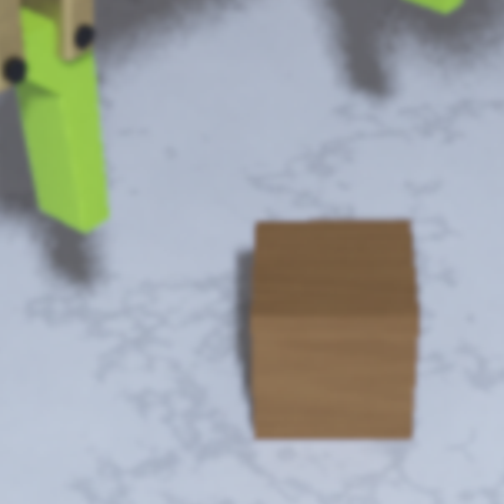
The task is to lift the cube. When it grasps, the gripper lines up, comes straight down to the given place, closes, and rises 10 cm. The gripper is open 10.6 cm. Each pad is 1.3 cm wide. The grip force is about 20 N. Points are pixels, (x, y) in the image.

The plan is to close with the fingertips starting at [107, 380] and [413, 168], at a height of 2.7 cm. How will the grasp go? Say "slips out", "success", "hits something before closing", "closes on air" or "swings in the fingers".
slips out
